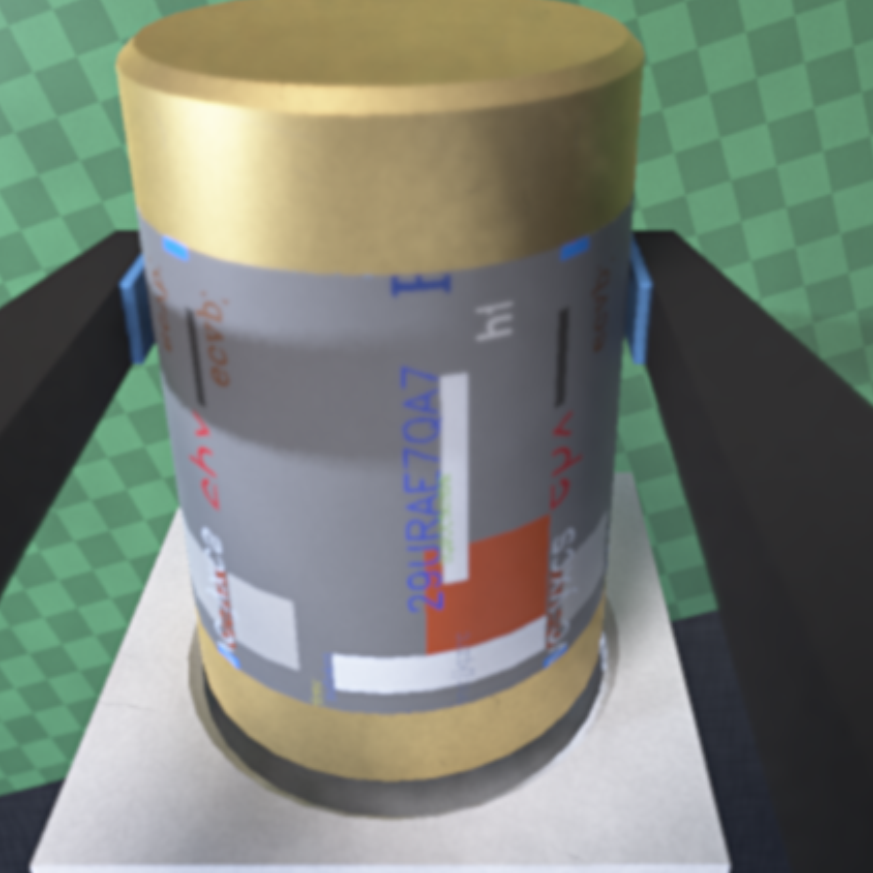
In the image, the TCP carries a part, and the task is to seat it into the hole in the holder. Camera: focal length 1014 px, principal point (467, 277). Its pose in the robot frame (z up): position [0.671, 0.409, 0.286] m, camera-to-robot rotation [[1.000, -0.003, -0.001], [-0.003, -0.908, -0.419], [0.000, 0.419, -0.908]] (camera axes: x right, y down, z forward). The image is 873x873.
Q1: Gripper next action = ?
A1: It's lined up and straight, so slide it straight in.
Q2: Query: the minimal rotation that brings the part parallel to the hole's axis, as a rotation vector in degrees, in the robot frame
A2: [0, 0, 0]
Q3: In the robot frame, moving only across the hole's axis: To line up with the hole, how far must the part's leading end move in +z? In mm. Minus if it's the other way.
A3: 0.3
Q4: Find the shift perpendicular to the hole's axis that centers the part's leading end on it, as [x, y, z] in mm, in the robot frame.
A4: [0.2, 0.0, 0.3]
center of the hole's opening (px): (405, 628)
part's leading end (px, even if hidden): (404, 619)
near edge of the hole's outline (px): (412, 804)
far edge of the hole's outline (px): (401, 505)
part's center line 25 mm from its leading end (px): (399, 487)
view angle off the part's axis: 47°
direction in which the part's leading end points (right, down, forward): [0.00, 0.91, 0.42]
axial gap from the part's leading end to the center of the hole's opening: 1.6 mm
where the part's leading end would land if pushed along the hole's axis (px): (404, 627)
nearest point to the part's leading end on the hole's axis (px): (405, 620)
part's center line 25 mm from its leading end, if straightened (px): (399, 487)
